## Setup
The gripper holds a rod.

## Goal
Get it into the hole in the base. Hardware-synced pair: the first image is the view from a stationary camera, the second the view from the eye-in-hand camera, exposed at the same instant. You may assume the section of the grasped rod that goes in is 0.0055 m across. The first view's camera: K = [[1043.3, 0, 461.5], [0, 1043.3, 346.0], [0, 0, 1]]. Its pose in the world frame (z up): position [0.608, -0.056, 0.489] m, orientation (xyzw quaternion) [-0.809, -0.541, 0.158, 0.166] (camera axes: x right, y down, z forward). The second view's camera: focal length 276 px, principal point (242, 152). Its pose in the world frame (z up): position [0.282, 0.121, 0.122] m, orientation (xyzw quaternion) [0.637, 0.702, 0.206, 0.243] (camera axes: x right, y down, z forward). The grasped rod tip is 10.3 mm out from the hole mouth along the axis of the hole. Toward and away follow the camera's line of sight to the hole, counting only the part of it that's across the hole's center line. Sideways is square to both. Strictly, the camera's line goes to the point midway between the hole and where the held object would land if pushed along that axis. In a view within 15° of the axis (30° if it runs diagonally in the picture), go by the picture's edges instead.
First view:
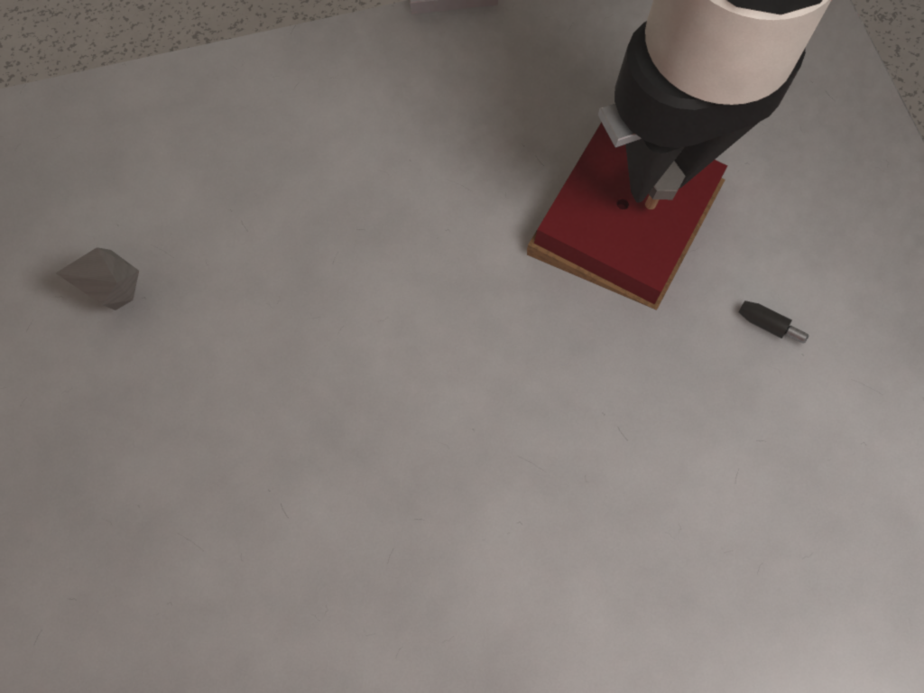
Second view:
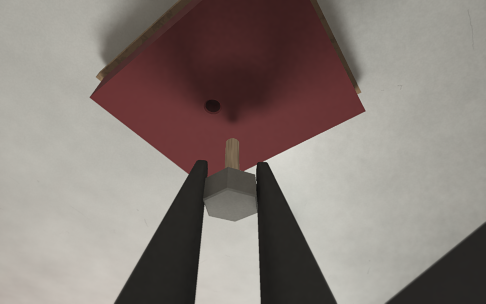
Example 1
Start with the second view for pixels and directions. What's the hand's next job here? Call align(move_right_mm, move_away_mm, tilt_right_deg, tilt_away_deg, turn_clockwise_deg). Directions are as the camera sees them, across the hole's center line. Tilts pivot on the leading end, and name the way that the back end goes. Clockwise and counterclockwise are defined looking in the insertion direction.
align(-9.1, -9.8, -1, -2, 0)
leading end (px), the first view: (650, 204)
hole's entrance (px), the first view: (623, 203)
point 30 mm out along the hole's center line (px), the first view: (634, 173)
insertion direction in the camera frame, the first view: [-0.05, 0.38, 0.93]
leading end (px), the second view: (232, 143)
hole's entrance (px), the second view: (212, 106)
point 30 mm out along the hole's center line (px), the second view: (206, 158)
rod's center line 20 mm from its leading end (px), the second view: (231, 181)
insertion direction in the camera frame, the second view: [-0.01, -0.69, 0.72]
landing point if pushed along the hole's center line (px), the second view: (233, 127)
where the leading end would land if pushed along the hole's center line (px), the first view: (646, 214)
